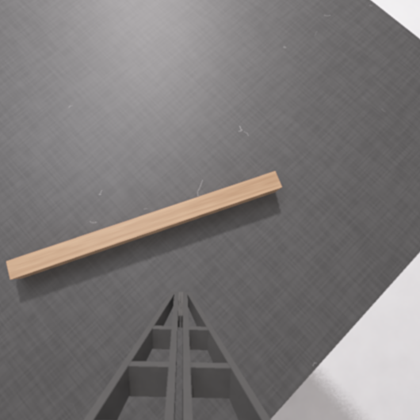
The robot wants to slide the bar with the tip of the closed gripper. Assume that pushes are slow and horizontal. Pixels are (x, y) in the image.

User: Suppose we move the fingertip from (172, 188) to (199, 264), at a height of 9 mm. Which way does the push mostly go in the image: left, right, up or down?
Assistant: down

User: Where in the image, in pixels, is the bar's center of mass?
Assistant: (148, 224)

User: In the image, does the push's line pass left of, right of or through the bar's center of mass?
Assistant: Right of it

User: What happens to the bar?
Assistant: It slides, and turns clockwise by about 30° (seen from above).
